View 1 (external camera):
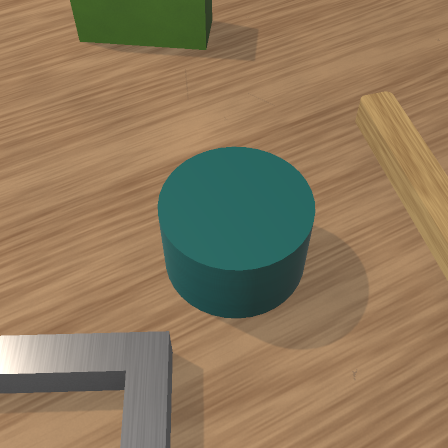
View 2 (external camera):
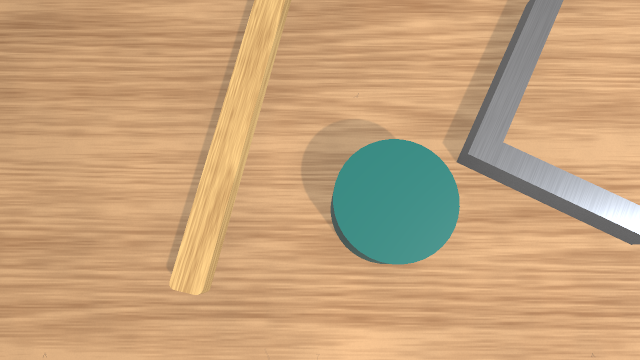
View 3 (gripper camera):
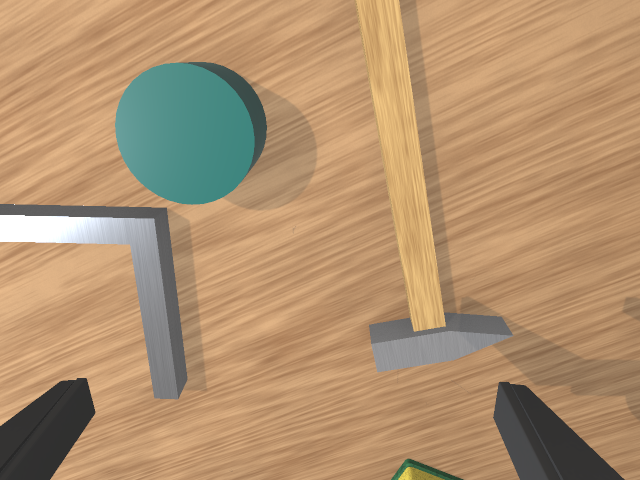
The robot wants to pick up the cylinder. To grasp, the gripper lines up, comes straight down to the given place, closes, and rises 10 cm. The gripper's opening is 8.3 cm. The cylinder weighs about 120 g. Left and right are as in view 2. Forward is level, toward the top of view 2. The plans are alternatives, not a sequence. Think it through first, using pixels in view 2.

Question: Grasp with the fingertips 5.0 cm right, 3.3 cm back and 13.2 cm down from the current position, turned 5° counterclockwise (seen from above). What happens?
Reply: Open fingertips: (334, 132) and (489, 185)
Their height above the table: 4.3 cm
Way in: clear.
Between the pads: nothing. They close 0.4 cm short of it.
Answer: The fingers miss it, and close on air.

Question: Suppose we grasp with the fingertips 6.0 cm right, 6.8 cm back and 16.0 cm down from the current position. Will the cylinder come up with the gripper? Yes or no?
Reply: Open fingertips: (353, 199) and (490, 261)
Their height above the table: 1.5 cm
Way in: a finger hits the cylinder at (351, 198).
Answer: No

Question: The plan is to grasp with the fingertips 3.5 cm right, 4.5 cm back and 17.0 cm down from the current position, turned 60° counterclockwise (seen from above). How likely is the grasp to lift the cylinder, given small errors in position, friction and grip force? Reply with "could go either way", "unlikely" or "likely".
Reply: Open fingertips: (316, 233) and (426, 154)
Their height above the table: 0.5 cm
Way in: clear.
The fingers overlap it by 3.4 cm from their tips.
Width at the pads: 6.2 cm
Once gripped, the pads press on it about 15° from head-on.
Weight: about 120 g
Center of mass: (389, 205), 1.2 cm horizontally from the middle of where it's gripped
The pads can hold that.
Answer: likely

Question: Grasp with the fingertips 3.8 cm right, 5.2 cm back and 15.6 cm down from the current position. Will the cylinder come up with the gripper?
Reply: Open fingertips: (315, 171) and (451, 233)
Their height above the table: 2.0 cm
Way in: clear.
The fingers overlap it by 1.9 cm from their tips.
Width at the pads: 6.4 cm
Once gripped, the pads press on it head-on.
Weight: about 120 g
Center of mass: (389, 205), 0.1 cm horizontally from the middle of where it's gripped
The pads can hold that.
Answer: Yes.
